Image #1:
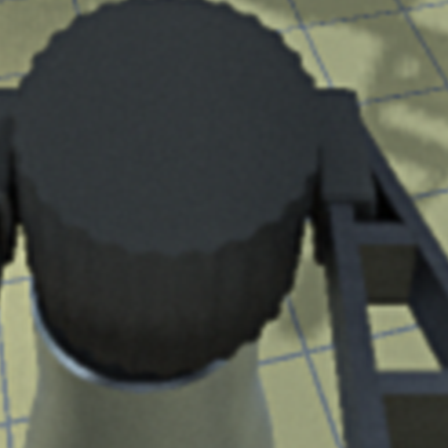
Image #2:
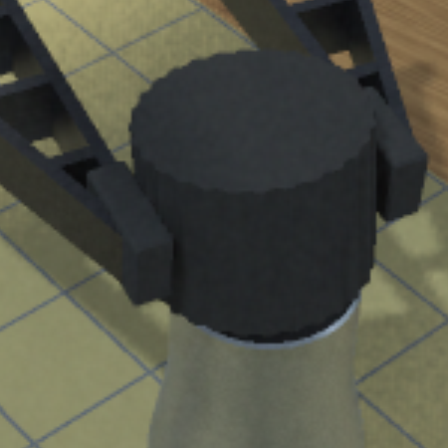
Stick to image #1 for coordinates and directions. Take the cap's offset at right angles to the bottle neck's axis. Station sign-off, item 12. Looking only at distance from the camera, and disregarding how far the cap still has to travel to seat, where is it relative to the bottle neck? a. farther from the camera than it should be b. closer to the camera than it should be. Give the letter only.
a

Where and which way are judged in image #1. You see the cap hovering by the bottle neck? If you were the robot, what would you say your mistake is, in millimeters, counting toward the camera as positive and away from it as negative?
-1.7 mm

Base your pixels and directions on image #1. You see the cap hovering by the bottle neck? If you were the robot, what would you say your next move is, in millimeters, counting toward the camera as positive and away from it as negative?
+1.7 mm

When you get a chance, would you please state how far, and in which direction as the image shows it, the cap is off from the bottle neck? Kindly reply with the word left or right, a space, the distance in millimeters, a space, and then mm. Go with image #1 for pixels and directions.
right 2.4 mm

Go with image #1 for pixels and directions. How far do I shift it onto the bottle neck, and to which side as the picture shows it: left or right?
2.4 mm to the left

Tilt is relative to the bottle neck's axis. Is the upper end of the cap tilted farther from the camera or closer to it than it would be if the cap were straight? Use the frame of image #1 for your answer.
closer

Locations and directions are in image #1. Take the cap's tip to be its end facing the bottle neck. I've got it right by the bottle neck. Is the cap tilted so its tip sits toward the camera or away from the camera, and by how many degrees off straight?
Tip away from the camera, 6.6°
